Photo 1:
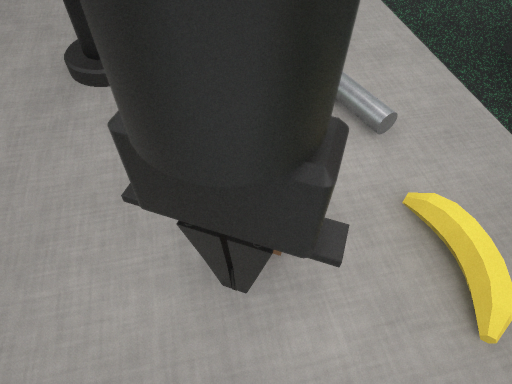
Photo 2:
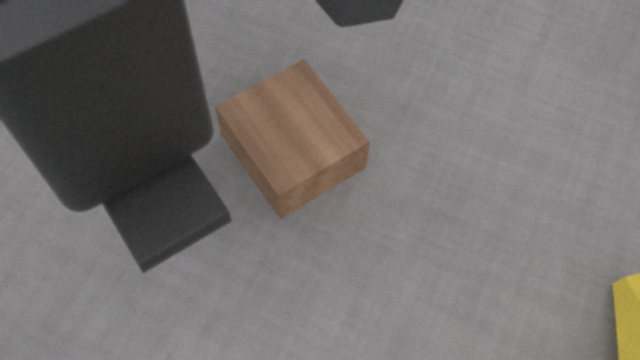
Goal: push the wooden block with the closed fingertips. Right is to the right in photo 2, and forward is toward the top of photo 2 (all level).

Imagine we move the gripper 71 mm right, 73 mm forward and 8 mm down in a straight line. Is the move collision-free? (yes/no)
no
